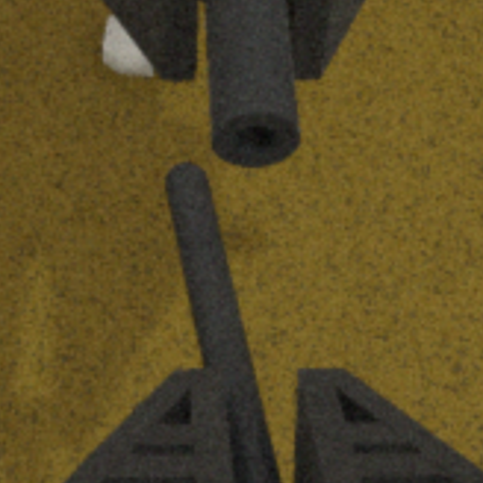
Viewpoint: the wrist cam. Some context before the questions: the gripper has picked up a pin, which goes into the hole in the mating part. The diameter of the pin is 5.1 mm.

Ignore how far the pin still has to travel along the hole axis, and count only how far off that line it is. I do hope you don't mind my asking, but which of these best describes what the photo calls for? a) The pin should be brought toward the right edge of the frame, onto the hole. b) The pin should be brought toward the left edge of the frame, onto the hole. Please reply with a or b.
a
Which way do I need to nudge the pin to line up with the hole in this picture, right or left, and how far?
Right, 8.7 mm
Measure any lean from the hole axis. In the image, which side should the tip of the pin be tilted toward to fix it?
Right
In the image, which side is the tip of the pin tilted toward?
Left
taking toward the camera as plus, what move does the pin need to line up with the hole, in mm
-3.6 mm
